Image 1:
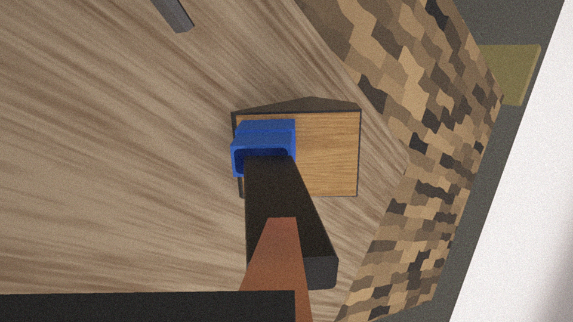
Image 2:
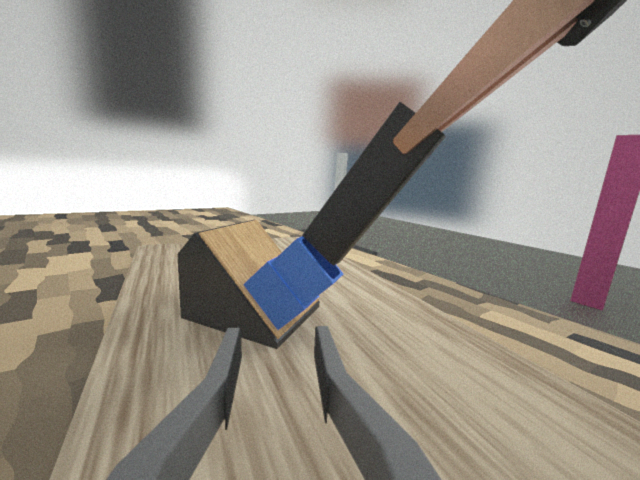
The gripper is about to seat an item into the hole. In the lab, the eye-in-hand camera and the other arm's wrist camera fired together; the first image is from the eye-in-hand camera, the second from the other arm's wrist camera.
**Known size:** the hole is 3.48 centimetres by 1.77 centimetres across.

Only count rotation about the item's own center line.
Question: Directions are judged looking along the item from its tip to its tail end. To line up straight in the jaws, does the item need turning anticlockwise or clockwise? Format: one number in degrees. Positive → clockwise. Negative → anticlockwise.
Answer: 5
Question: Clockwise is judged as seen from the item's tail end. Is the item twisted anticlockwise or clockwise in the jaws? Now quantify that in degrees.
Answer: 5° clockwise
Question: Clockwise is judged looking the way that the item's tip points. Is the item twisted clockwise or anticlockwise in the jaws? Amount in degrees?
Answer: 5° clockwise
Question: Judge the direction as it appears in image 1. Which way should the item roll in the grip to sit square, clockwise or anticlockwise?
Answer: Anticlockwise
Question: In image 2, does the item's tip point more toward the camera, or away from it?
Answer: Away
